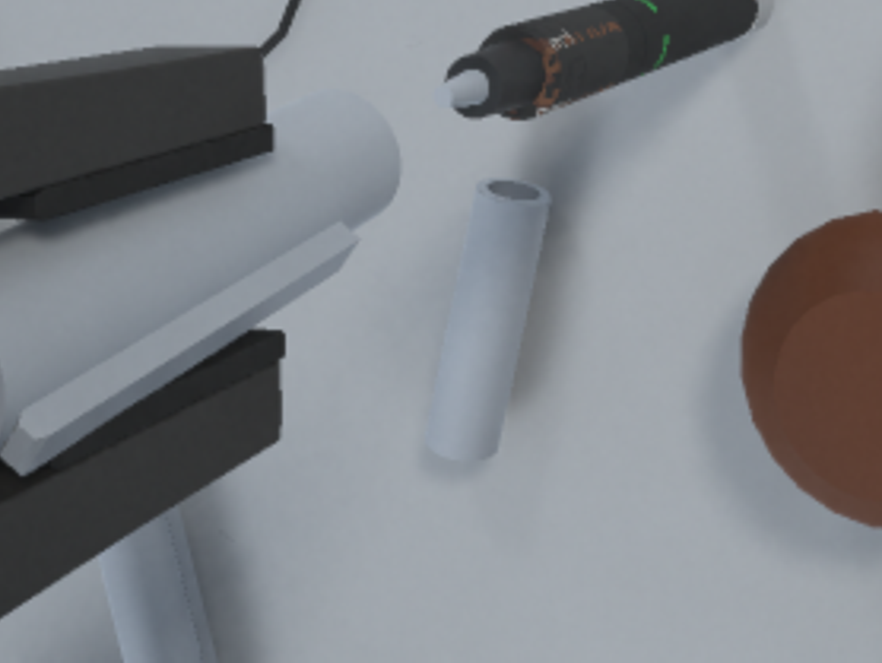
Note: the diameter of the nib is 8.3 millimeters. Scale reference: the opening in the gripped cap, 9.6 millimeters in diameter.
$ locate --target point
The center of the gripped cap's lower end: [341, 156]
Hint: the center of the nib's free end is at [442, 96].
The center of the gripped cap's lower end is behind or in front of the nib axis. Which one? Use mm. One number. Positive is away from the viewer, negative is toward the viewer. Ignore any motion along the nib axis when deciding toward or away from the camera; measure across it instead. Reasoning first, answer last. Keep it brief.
Leading end at [341, 156], nib at [442, 96]
Gap along the axis ≈ 23.3 mm
Pushed straight on, it lands at [463, 112]
Its miss has a component of 14.8 px toward the viewer
Scale that way ≈ 7.96 px/mm
Offset = 14.8 / 7.96 = 1.9 mm
So: -1.9
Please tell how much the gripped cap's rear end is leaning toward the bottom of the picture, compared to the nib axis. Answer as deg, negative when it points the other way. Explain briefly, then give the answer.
Leading end at [341, 156]
30 mm back along its center line: [118, 273]
If it were straight, that would be at [116, 235]
The difference has a component of 37.3 px toward the bottom of the picture
At about 13.01 px/mm, that's 37.3 / 13.01 = 2.9 mm
Its rear end leans asin(2.9 / 30) = 6° that way, so its leading end points toward the top of the picture
So: 6
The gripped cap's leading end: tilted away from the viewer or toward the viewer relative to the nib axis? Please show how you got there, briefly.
Leading end at [341, 156]
30 mm back along its center line: [118, 273]
If it were straight, that would be at [116, 235]
The difference has a component of 10.6 px away from the viewer
At about 10.5 px/mm, that's 10.6 / 10.5 = 1.0 mm
Its rear end leans asin(1.0 / 30) = 2° that way, so its leading end points toward the viewer
So: Toward
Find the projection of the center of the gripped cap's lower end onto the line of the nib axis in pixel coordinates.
[318, 137]
